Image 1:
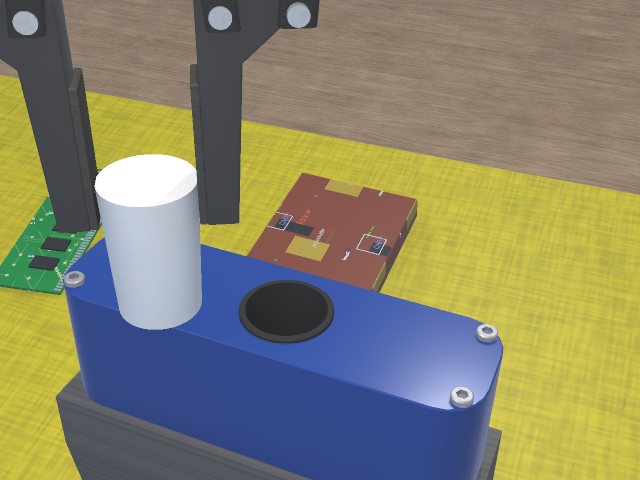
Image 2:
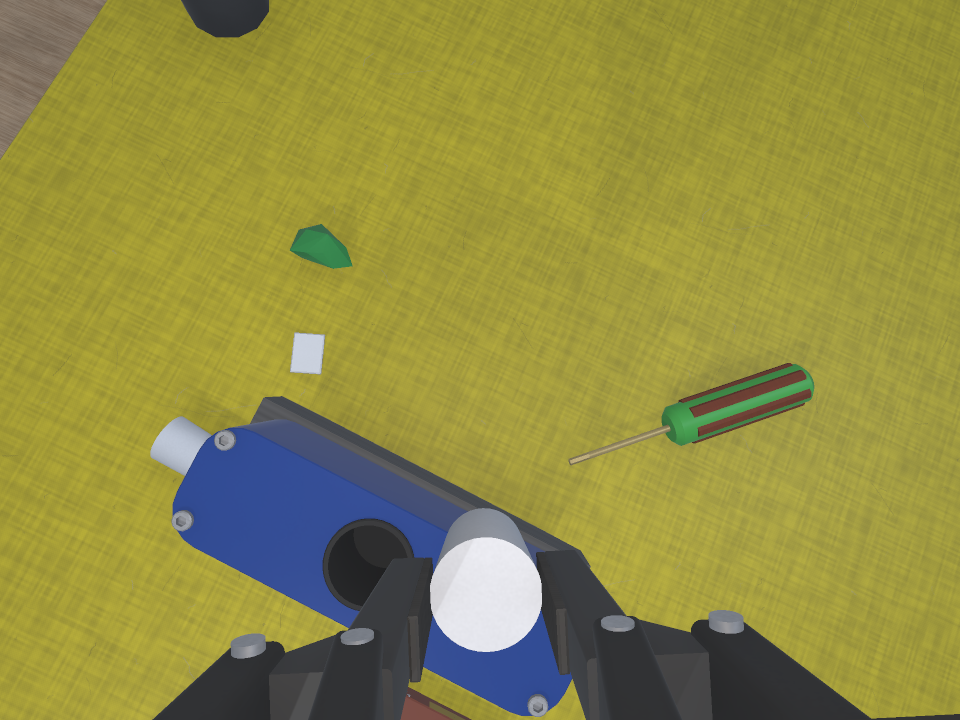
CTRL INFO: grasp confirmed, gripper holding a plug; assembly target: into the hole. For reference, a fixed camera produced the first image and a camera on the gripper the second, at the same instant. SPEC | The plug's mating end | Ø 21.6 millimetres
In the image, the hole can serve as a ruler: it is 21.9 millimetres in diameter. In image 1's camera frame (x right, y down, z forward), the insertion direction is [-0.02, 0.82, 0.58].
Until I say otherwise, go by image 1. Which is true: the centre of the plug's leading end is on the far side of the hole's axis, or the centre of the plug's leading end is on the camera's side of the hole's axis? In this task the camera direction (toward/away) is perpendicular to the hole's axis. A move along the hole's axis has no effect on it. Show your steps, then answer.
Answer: Image 1: tip at [160, 302], hole at [286, 308]
Image 2: tip at [483, 547], hole at [368, 565]
Let g be the gap along the axis, d the offset away from image 1's camera, and s the offset to the right in image 1
s ≈ -31.7 mm
In image 1 it looks 1.5 mm out along the axis: 0.77 g + 0.64 d + 0.06 s = 1.5
In image 2 it looks 23.3 mm across the axis (right is positive): 0.55 d - 0.83 s = 23.3
Solving: g = 9.0 mm, d = -5.5 mm
Answer: Camera's side
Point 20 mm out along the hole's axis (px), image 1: [286, 246]
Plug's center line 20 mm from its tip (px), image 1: [153, 236]
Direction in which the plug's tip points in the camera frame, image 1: [-0.02, 0.82, 0.57]
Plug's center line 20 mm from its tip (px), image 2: [485, 571]
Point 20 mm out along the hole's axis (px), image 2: [353, 590]
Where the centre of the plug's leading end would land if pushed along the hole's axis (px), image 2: [483, 538]
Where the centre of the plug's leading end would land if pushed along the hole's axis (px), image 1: [163, 330]
